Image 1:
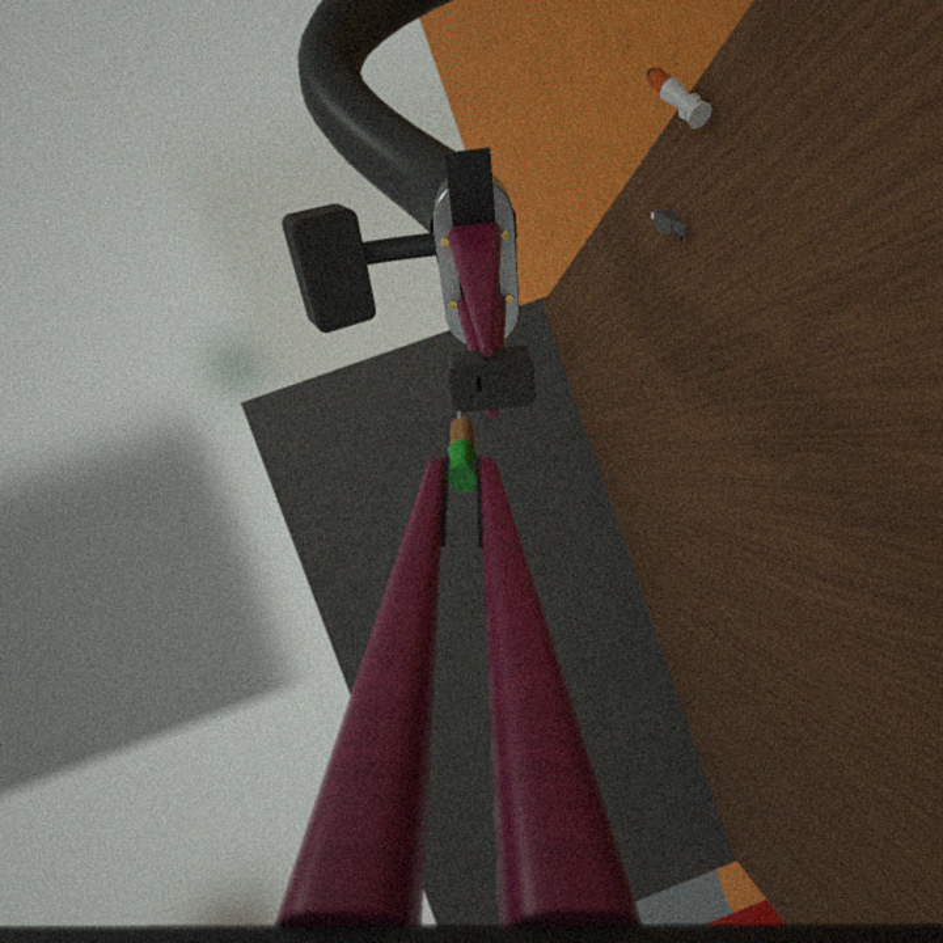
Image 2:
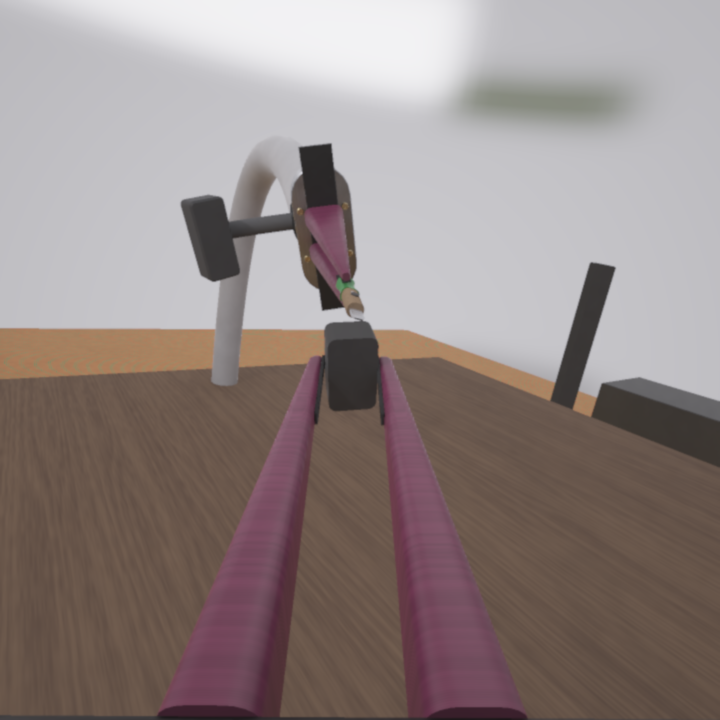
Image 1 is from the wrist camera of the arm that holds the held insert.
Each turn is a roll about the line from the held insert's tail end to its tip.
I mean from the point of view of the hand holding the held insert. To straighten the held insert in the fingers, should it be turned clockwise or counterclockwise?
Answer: Clockwise
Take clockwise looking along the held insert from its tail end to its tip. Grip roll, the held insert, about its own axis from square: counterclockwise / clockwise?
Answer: Counterclockwise
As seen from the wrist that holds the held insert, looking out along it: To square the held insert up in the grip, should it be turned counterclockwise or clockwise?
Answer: Clockwise
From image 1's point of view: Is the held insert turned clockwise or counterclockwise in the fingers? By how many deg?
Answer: Counterclockwise, 25°
